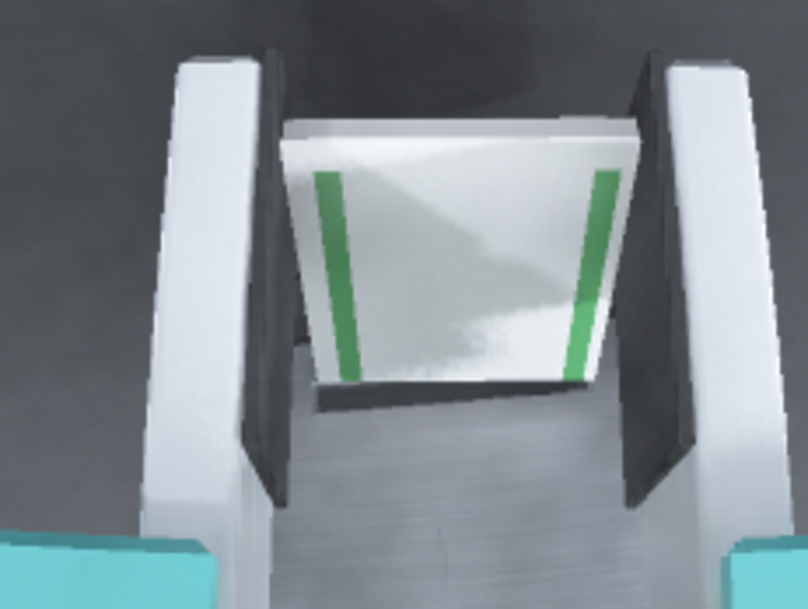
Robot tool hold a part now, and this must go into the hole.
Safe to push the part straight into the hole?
Not yet. Tilt the part's tail end 7° closer to the camera, pivoting on its leading end. Roll it 5° counterclockwise, as seen from its tail end. Then slide it straight in.
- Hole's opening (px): (452, 386)
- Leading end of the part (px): (456, 371)
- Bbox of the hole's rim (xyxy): [315, 361, 588, 411]
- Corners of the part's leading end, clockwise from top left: (319, 361), (592, 359), (594, 380), (318, 382)
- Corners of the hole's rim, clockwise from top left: (315, 384), (584, 361), (588, 387), (316, 411)
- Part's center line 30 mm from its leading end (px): (460, 147)
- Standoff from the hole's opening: 3.6 mm
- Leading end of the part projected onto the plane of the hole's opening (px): (455, 386)
